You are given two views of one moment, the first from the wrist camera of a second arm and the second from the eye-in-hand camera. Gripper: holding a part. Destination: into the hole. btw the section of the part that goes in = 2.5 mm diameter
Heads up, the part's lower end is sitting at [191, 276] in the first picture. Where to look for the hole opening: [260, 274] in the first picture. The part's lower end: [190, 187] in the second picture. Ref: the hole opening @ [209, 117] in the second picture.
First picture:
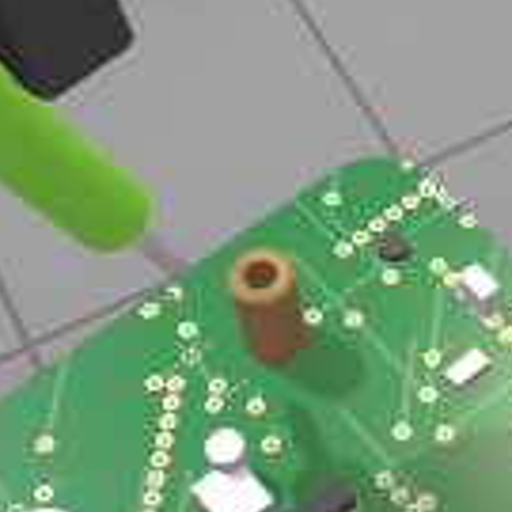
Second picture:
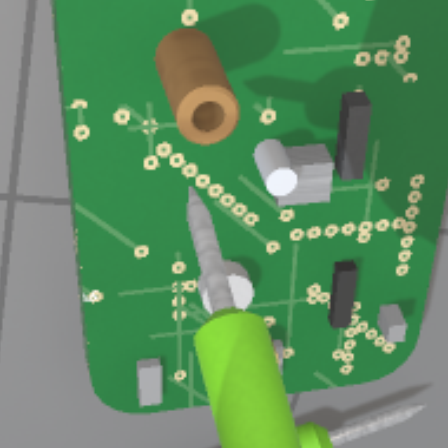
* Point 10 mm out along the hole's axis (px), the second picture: [230, 170]
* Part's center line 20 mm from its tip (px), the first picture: [104, 208]
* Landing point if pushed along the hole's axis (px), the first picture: [195, 292]
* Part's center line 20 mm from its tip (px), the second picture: [233, 344]
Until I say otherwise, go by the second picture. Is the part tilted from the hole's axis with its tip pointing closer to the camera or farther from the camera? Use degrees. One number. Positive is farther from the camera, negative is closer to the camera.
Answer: -18
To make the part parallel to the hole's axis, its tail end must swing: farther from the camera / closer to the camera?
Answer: Closer
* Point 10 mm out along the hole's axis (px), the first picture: [246, 218]
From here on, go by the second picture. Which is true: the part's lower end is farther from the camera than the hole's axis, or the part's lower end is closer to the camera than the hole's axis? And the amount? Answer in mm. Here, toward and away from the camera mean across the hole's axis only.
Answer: 5.2 mm farther
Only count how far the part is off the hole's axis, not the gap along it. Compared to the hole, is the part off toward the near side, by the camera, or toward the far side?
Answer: Toward the far side, 5.2 mm.
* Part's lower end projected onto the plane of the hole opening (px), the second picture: [185, 171]
